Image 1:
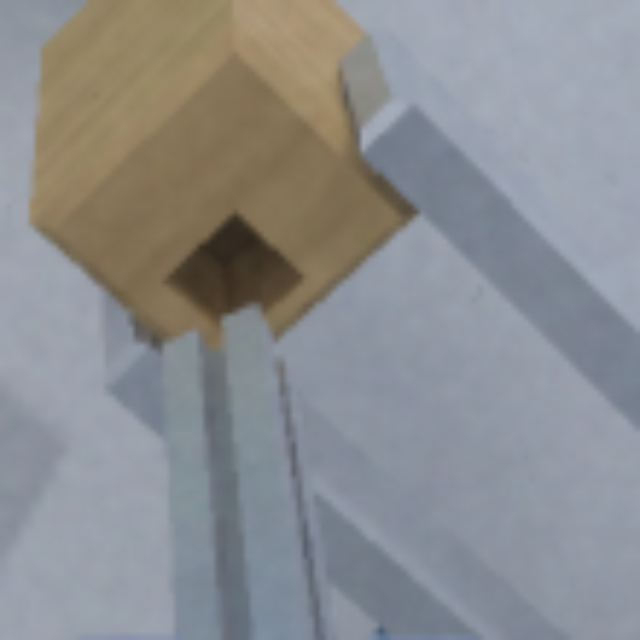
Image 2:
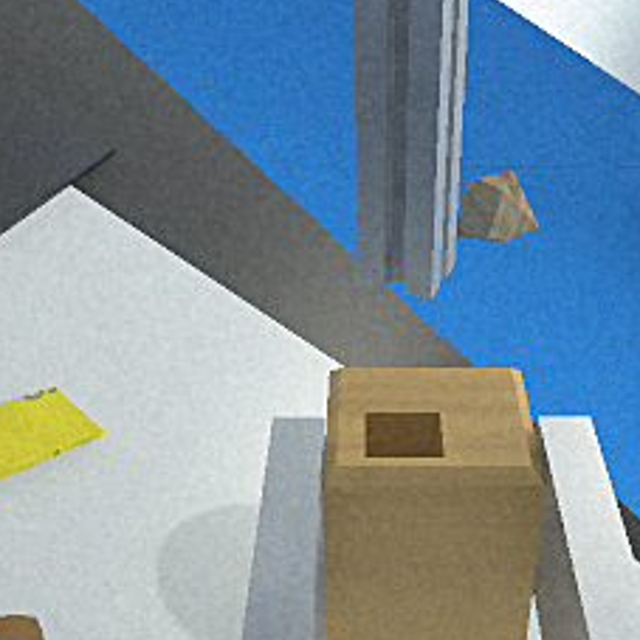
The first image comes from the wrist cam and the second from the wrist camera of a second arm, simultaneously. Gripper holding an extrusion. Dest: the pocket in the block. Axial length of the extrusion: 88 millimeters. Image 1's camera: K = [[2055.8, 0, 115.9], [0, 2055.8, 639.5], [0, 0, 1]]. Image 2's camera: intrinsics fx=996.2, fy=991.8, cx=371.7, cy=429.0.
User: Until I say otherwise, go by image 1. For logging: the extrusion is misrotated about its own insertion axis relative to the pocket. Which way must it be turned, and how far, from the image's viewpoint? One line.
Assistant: counterclockwise 21 degrees
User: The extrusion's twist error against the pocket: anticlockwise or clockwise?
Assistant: The twist error is clockwise.
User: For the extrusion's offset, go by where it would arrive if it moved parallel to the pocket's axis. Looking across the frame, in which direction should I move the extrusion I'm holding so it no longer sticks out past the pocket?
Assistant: To the right.
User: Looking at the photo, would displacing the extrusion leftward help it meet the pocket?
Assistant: No
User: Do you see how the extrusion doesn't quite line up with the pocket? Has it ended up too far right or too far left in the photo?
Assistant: It's ended up too far left.
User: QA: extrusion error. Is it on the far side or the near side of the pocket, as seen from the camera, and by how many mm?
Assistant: Near side, 1.9 mm
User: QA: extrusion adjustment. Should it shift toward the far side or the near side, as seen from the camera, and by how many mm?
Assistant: Far side, 1.9 mm
